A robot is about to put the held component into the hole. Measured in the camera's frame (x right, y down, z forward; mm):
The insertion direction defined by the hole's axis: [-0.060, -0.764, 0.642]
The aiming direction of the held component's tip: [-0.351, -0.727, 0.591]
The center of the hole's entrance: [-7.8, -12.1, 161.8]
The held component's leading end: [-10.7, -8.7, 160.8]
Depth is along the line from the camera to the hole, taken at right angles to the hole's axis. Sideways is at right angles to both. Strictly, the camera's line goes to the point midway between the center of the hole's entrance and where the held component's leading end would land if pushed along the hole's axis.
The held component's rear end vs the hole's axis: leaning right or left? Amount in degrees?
right, 17.1°

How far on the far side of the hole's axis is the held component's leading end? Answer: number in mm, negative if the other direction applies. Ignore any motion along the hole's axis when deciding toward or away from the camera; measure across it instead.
1.4

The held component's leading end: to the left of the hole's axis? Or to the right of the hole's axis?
left

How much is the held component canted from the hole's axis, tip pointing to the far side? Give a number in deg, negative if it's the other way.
-0.5
